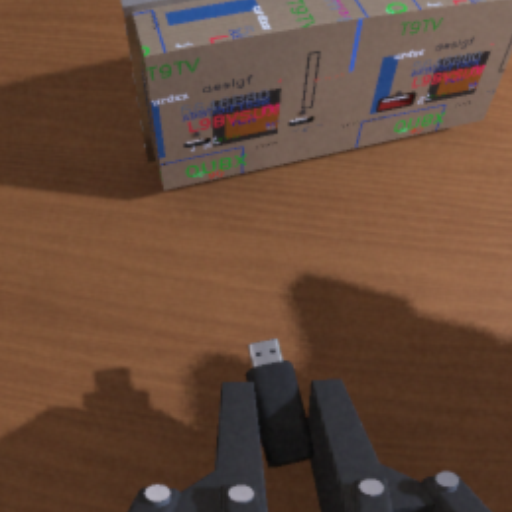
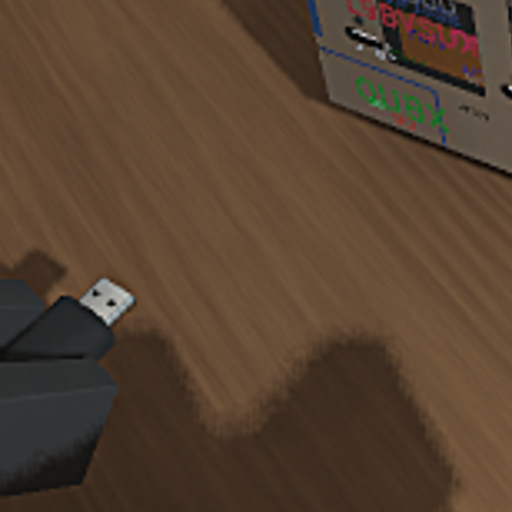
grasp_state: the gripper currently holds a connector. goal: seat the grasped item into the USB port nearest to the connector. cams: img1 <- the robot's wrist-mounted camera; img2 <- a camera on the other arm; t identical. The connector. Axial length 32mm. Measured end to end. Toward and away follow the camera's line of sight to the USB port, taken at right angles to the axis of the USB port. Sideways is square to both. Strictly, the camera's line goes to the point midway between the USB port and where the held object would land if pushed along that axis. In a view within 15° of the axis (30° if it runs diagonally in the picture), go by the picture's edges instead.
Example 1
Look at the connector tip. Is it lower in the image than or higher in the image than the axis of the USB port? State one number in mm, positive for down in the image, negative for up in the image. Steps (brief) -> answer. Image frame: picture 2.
Leading end at x=119, y=289, USB port at x=363, y=38
Gap along the axis ≈ 67.4 mm
Pushed straight in, it lands at x=367, y=40
Its miss has a component of 3.8 px down in the image
Scale that way ≈ 5.53 px/mm
Offset = 3.8 / 5.53 = 0.7 mm
=> 0.7
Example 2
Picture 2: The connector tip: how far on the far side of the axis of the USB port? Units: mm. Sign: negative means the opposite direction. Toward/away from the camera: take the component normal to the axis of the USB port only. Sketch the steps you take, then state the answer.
Picture 2: leading end at x=119, y=289, USB port at x=363, y=38
Picture 1: leading end at x=262, y=342, USB port at x=197, y=142
Let g be the gap along the axis, d the offset away from picture 2's camera, and s the offset downward in picture 2
s ≈ 0.7 mm
In picture 2 it looks 56.3 mm out along the axis: 0.84 g + 0.55 d = 56.3
In picture 1 it looks 0.6 mm across the axis (right is positive): -0.75 d + 0.66 s = 0.6
Solving: g = 67.1 mm, d = -0.2 mm
=> -0.2
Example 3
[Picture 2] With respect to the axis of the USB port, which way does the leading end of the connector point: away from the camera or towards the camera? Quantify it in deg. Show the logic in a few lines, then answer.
If it were straight, the connector would be seen about 69° from end-on
It's seen about 72° from end-on
Its tail end leans 72 - 69 = 3° away from the camera, so its leading end points towards the camera
=> Towards, 3 degrees
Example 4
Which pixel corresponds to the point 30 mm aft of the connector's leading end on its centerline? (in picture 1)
x=290, y=455
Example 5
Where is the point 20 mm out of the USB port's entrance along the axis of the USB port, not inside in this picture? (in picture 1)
x=213, y=194
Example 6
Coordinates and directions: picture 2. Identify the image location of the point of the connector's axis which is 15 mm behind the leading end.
x=55, y=351
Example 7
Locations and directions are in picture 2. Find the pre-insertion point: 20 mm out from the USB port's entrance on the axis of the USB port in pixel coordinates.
x=296, y=106
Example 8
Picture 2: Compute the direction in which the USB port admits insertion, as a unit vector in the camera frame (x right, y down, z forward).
[0.54, -0.58, 0.62]
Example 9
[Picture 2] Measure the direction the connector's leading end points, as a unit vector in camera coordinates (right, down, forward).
[0.58, -0.58, 0.58]
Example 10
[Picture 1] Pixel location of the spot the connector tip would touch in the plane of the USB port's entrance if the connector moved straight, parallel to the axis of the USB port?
x=199, y=143
